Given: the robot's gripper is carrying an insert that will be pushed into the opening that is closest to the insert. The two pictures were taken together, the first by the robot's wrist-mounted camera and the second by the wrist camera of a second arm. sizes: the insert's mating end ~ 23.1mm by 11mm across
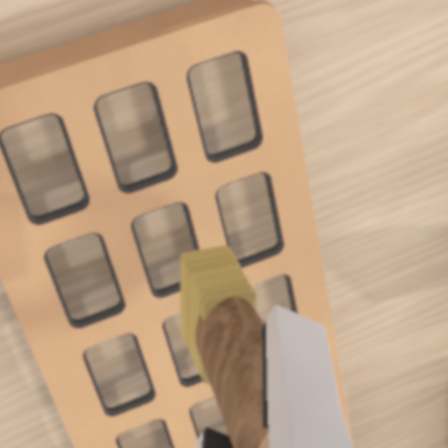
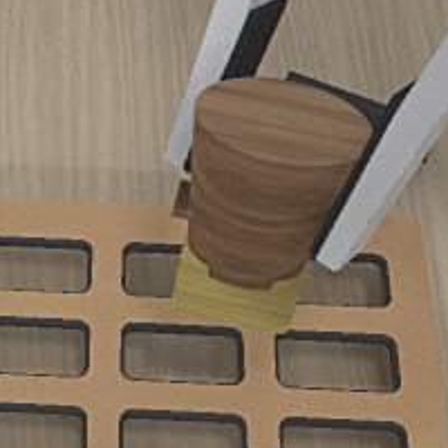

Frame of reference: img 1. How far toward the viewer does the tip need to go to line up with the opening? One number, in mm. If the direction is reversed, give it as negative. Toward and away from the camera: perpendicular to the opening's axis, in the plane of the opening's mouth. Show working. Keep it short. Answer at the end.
Img 1: tip at (203, 289), opening at (169, 251)
Img 2: tip at (232, 300), opening at (182, 353)
Let g be the gap along the axis, d the offset away from img 1's camera, and s the offset to the right in img 1
s ≈ 3.1 mm
In img 1 it looks 10.8 mm out along the axis: 0.63 g + 0.78 d - 0.01 s = 10.8
In img 2 it looks 7.3 mm across the axis (right is positive): -0.94 d + 0.35 s = 7.3
Solving: g = 25.4 mm, d = -6.6 mm
=> -6.6
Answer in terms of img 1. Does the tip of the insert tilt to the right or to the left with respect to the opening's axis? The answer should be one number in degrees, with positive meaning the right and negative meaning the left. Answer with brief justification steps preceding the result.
Tip at (203, 289)
30 mm back along its center line: (250, 379)
If it were straight, that would be at (250, 379)
The difference has a component of 0.0 px to the left
At about 5.07 px/mm, that's 0.0 / 5.07 = 0.0 mm
Its rear end leans asin(0.0 / 30) = 0° that way
=> 0
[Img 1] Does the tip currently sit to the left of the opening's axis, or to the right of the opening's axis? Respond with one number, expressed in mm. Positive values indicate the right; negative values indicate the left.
3.1
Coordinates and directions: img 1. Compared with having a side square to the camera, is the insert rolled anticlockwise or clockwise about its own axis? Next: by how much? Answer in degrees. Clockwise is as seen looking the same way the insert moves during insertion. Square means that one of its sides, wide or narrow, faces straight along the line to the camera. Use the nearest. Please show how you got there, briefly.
Across its tip, its midline runs from (180, 293) to (226, 284)
Square to the camera, that would run from (182, 300) to (224, 278)
So it's rolled about 21° clockwise
=> clockwise, 21°
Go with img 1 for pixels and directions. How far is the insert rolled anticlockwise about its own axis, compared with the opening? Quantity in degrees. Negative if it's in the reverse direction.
-12
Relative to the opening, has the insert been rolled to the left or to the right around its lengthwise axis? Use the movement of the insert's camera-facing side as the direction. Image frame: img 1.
right
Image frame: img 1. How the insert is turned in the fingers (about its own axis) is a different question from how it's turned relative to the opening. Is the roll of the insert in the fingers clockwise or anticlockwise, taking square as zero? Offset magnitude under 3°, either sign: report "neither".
anticlockwise
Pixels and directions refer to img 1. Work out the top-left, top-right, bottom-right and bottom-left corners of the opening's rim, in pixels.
(132, 221), (183, 203), (203, 279), (156, 297)
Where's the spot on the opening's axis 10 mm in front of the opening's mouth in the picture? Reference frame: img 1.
(181, 275)
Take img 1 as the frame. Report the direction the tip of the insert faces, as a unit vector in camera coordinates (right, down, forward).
[-0.35, -0.55, 0.76]
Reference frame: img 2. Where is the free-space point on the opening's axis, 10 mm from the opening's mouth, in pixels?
(187, 329)
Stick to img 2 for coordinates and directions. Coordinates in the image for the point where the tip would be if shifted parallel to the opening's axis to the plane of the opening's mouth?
(215, 363)
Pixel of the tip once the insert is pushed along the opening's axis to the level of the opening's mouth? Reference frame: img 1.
(171, 226)
